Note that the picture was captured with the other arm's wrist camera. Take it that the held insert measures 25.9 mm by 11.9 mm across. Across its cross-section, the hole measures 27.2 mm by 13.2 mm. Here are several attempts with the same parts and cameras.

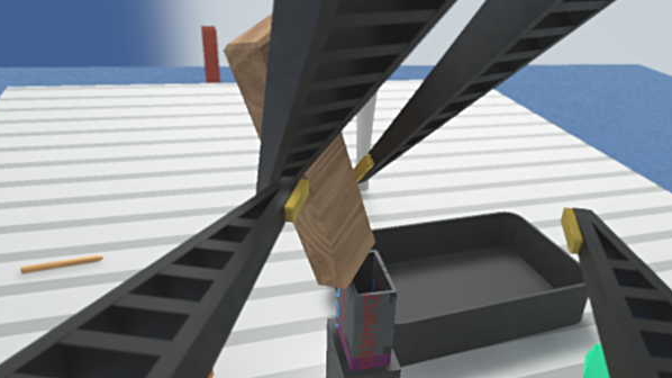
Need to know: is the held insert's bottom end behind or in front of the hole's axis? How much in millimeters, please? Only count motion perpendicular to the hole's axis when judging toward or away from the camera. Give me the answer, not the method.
in front, 4 mm
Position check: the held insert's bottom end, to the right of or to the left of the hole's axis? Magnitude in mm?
left, 7 mm
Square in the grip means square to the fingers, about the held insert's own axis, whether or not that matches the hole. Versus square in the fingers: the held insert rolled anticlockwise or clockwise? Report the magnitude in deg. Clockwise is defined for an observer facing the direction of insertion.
anticlockwise, 24 degrees
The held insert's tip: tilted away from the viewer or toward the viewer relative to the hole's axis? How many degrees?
away, 8 degrees
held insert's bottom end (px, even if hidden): (348, 265)
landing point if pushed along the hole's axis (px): (347, 276)

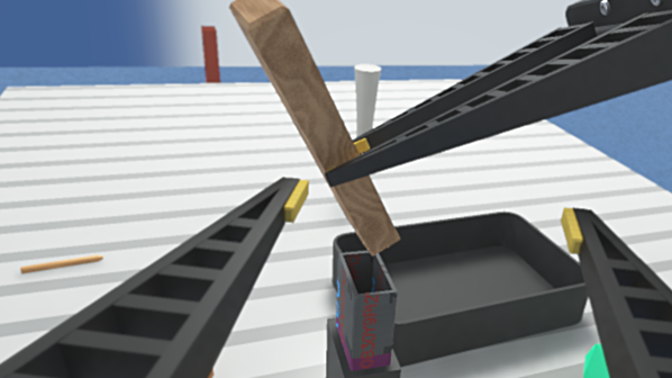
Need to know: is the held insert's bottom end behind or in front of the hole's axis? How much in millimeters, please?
behind, 2 mm
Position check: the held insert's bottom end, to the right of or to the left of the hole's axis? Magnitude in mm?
right, 2 mm
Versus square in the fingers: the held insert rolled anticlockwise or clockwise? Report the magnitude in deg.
anticlockwise, 10 degrees
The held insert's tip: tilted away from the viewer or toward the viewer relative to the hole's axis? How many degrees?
away, 15 degrees
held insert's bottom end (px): (373, 230)
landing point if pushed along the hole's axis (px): (371, 268)

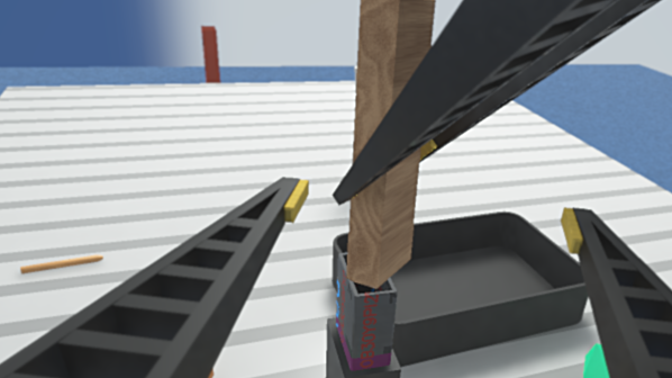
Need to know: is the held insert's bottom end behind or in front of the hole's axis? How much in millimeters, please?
in front, 17 mm
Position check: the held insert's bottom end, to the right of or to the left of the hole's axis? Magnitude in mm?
right, 5 mm
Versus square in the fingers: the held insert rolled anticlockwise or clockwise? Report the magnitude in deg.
anticlockwise, 12 degrees
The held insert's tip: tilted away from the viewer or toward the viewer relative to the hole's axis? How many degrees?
toward, 6 degrees
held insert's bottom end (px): (379, 271)
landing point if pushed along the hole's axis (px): (377, 298)

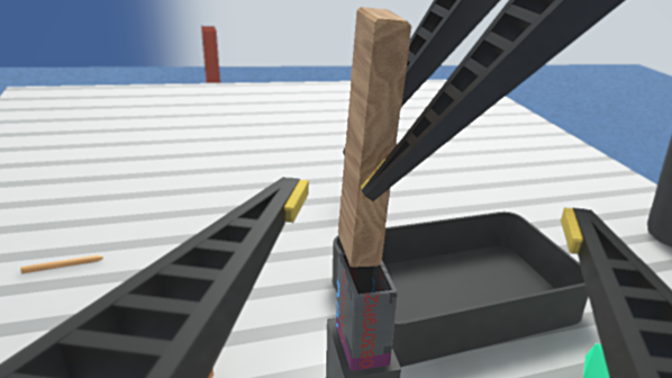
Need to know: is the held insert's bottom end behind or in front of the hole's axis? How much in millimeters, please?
behind, 11 mm
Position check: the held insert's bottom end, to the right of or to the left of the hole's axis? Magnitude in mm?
left, 4 mm
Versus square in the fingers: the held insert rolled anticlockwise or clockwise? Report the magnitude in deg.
0 degrees
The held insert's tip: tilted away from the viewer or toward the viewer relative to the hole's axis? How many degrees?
toward, 1 degree
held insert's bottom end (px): (358, 250)
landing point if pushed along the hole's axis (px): (357, 255)

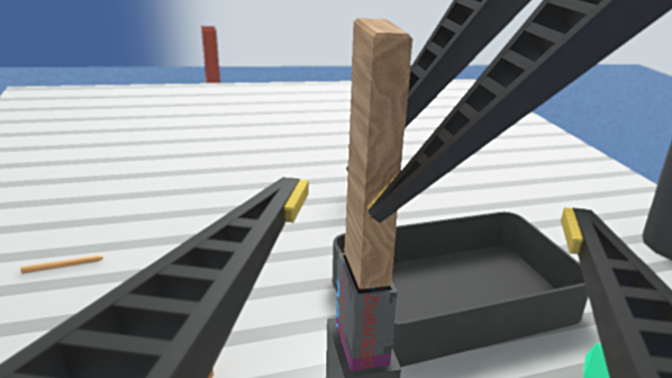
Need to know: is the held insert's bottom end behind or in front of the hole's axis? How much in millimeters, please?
0 mm
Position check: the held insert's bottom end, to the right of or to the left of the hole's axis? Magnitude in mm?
0 mm
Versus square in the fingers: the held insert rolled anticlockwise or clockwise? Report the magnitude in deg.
0 degrees
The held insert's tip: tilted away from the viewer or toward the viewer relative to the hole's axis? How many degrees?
0 degrees
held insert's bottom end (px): (366, 270)
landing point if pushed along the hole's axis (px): (366, 271)

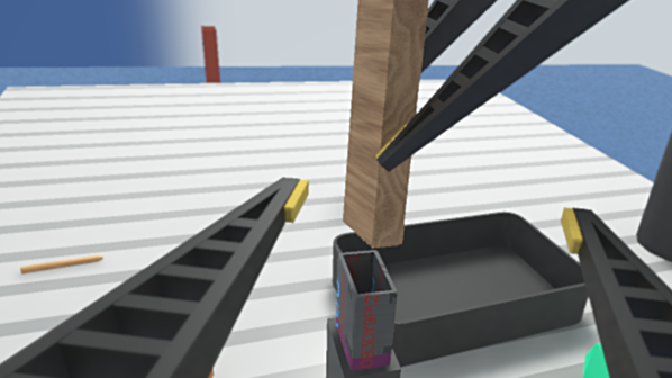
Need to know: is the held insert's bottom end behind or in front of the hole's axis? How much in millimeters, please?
in front, 4 mm
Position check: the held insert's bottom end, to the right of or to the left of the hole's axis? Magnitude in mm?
right, 1 mm
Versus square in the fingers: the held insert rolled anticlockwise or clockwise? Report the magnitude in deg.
anticlockwise, 10 degrees
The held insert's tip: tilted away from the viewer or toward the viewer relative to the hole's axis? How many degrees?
toward, 9 degrees
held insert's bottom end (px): (370, 234)
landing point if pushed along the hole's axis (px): (368, 277)

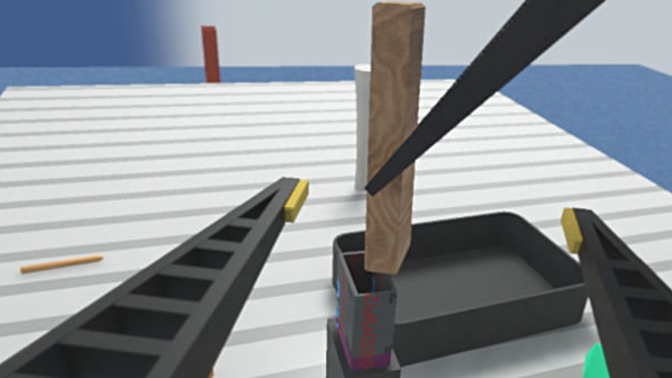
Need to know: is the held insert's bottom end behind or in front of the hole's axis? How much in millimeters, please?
in front, 1 mm
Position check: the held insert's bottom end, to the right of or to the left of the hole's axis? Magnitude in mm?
right, 8 mm
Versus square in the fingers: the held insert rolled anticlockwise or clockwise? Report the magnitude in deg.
0 degrees
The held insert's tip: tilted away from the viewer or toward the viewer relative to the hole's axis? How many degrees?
toward, 6 degrees
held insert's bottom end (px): (388, 258)
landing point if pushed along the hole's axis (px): (386, 274)
